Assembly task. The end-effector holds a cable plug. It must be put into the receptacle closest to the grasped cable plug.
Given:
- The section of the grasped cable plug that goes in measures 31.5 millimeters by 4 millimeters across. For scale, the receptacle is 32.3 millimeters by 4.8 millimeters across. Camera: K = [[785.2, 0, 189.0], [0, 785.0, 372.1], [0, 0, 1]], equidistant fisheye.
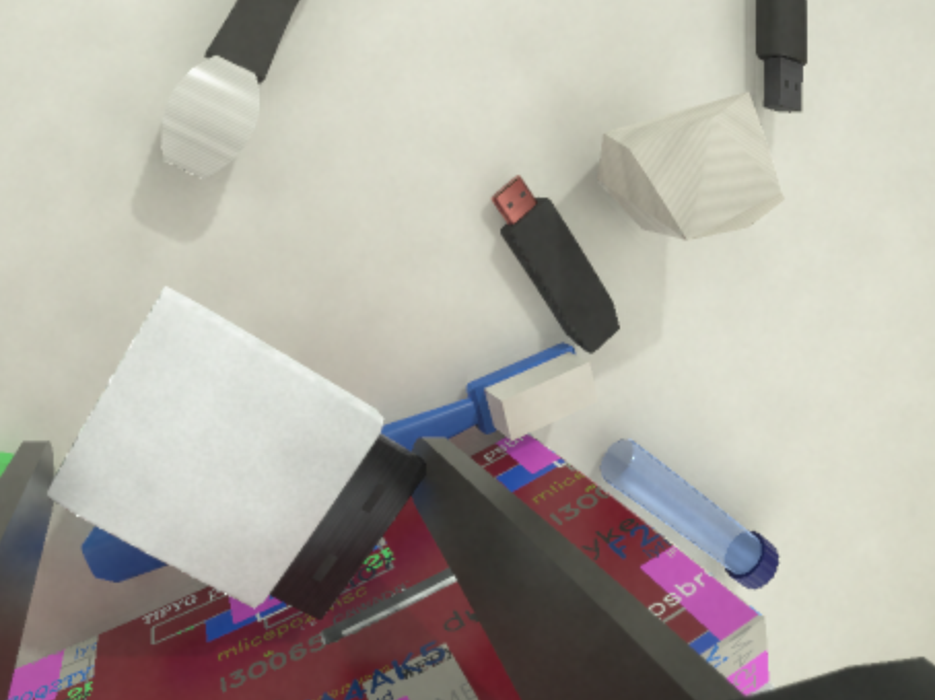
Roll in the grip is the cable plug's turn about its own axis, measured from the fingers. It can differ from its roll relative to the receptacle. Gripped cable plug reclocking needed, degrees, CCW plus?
+3.3°

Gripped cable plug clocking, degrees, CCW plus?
-3.3°
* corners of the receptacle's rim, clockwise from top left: [319, 631], [482, 549], [493, 561], [324, 646]
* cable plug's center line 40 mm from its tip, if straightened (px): [269, 324]
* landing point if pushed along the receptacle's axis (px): [402, 608]
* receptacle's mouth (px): [405, 598]

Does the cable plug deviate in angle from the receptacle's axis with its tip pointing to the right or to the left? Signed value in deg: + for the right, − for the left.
32.5
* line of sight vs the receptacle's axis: 54.7 degrees
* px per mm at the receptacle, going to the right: 5.8
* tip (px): [372, 542]

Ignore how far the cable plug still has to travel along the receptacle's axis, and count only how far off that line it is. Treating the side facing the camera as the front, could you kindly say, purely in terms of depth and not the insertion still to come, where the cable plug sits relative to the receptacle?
In front of it

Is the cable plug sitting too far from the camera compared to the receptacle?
No
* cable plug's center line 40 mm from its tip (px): [158, 423]
